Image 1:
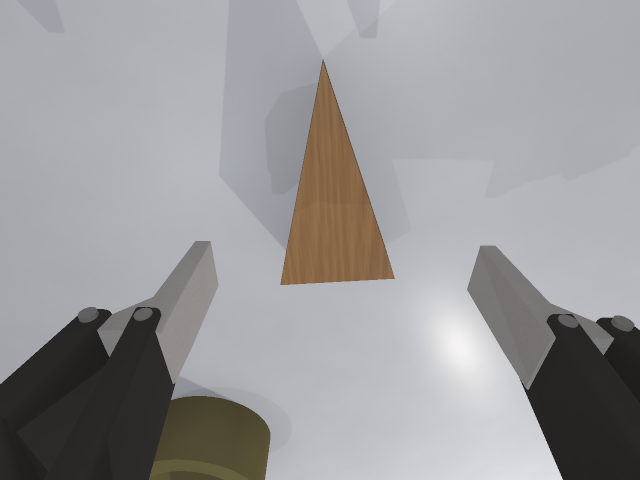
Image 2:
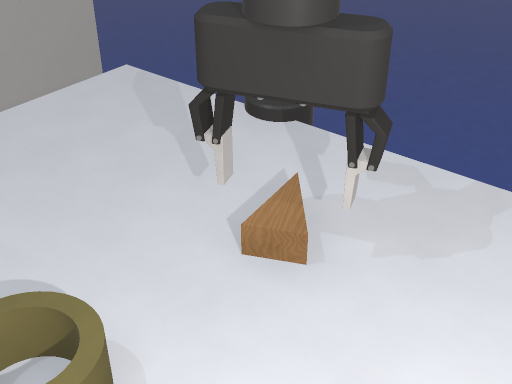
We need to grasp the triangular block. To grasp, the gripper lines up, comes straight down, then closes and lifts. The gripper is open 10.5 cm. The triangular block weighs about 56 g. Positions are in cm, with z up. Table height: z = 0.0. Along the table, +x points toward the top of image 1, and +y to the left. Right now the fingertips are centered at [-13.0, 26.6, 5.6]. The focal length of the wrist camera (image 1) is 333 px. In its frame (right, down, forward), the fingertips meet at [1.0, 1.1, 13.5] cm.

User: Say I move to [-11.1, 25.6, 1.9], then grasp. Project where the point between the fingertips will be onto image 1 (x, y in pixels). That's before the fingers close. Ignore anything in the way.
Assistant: [362, 186]

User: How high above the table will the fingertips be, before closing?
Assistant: 1.9 cm

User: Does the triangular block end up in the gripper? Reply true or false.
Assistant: true

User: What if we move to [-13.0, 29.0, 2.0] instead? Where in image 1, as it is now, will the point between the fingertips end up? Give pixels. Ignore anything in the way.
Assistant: [292, 224]

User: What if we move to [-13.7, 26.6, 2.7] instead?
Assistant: [340, 243]
